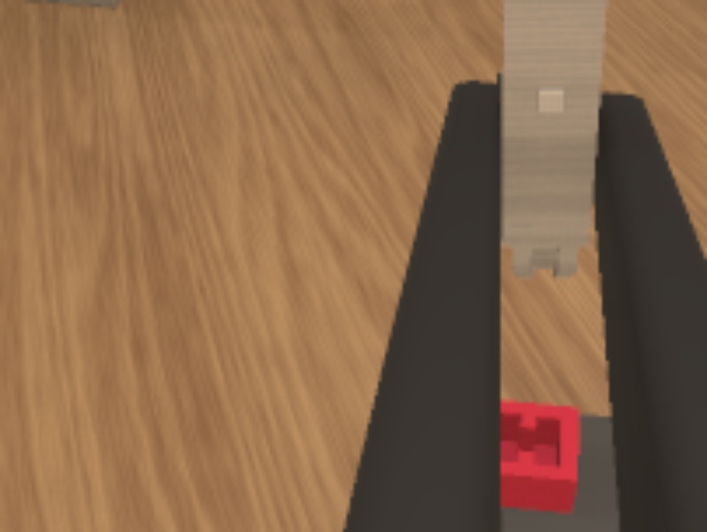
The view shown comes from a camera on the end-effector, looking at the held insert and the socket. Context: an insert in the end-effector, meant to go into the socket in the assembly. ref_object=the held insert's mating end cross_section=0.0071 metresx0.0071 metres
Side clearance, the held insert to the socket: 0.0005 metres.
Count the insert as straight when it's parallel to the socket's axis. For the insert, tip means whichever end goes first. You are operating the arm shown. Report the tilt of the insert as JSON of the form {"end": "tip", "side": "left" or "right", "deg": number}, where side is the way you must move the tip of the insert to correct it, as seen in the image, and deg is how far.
{"end": "tip", "side": "left", "deg": 4}
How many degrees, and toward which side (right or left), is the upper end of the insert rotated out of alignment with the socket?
4° to the left
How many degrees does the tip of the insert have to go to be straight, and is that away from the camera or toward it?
6°, toward the camera
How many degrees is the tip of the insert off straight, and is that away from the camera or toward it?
6°, away from the camera
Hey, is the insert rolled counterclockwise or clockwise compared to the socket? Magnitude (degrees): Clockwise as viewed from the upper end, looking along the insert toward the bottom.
counterclockwise, 3°
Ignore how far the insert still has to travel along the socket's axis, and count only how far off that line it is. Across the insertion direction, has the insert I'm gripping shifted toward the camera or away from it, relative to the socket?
It has shifted away from the camera.
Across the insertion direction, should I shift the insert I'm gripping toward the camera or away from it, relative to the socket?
I should shift it toward the camera.
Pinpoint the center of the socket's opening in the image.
(527, 438)
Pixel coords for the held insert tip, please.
(543, 262)
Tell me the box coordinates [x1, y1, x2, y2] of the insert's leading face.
[520, 246, 567, 278]
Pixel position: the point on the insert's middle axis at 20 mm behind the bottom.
(548, 120)
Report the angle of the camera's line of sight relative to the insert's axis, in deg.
46°
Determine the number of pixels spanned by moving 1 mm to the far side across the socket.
5.8
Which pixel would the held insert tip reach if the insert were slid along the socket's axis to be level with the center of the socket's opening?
(522, 414)
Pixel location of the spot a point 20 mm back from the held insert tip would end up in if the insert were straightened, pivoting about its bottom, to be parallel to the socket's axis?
(563, 111)
